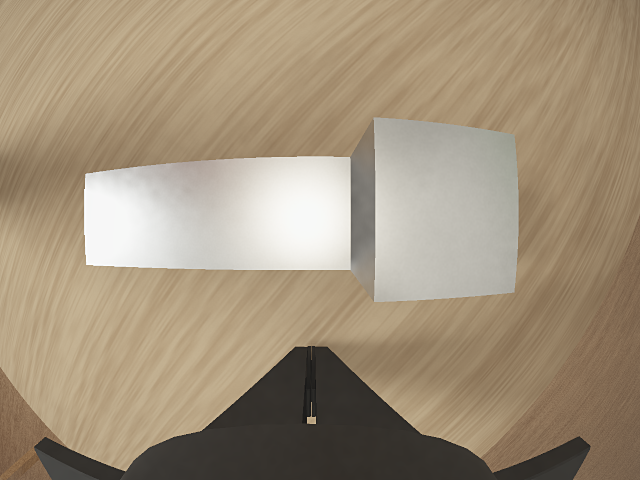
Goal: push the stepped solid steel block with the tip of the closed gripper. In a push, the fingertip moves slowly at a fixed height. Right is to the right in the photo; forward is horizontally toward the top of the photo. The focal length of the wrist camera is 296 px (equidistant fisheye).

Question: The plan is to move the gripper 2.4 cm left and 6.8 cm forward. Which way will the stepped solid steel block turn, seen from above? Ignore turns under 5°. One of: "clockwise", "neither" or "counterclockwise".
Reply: clockwise

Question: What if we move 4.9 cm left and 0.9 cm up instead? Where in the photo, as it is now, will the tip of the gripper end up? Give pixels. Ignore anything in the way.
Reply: (200, 361)
